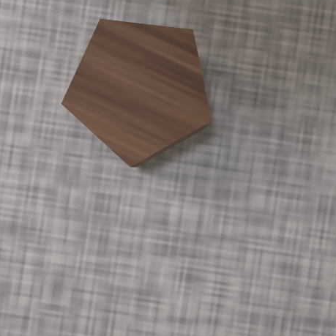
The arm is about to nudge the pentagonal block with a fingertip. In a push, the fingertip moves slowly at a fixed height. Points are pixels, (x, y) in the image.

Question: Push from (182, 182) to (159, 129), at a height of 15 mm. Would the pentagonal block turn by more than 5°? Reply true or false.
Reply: false
